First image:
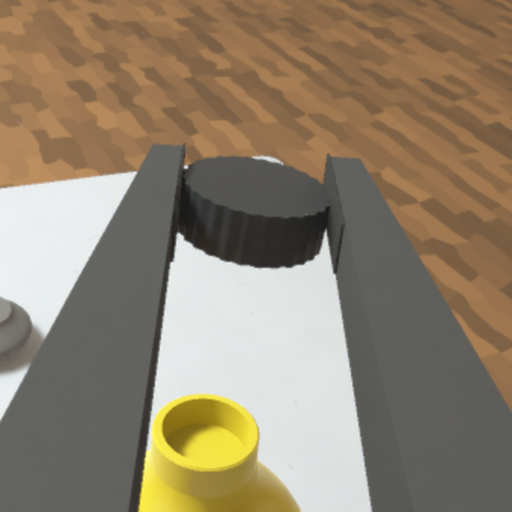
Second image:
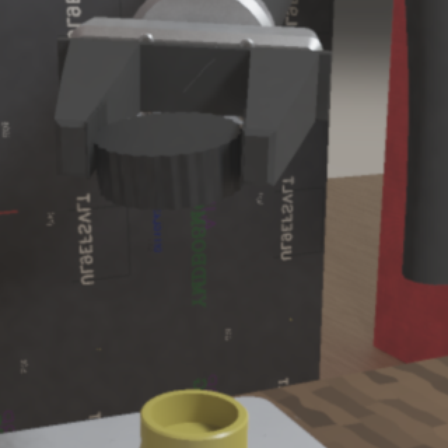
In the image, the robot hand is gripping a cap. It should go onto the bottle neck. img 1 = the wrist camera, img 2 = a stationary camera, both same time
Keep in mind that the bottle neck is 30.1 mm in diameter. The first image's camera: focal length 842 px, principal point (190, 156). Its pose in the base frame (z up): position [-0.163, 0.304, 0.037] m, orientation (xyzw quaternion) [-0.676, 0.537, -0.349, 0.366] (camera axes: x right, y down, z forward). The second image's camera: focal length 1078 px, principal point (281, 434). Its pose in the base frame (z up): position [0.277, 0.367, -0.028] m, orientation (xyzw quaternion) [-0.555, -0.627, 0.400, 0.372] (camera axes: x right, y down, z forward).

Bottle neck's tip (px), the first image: (205, 428)
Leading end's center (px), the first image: (248, 232)
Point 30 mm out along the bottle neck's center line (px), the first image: (213, 341)
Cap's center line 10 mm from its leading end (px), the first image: (255, 195)
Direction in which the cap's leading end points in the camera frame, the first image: [-0.14, 0.92, 0.35]
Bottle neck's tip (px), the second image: (194, 412)
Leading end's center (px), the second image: (172, 184)
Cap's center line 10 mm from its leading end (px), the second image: (168, 144)
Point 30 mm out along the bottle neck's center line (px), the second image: (196, 311)
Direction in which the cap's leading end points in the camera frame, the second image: [0.03, 0.84, 0.53]
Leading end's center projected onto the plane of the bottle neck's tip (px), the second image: (171, 411)
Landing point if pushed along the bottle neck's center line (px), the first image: (229, 430)
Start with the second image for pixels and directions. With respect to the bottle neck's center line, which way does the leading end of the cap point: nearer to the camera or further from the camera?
Further
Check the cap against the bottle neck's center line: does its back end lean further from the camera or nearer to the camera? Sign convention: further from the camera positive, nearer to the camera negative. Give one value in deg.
-4
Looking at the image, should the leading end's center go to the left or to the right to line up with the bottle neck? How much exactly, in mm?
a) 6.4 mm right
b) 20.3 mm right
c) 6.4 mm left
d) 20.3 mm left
a
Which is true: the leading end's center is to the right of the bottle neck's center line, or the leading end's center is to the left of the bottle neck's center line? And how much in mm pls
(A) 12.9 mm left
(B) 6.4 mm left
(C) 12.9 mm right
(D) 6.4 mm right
B
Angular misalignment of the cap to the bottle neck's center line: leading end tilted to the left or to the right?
Right
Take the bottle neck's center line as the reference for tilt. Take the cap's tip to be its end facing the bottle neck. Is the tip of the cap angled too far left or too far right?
Too far right
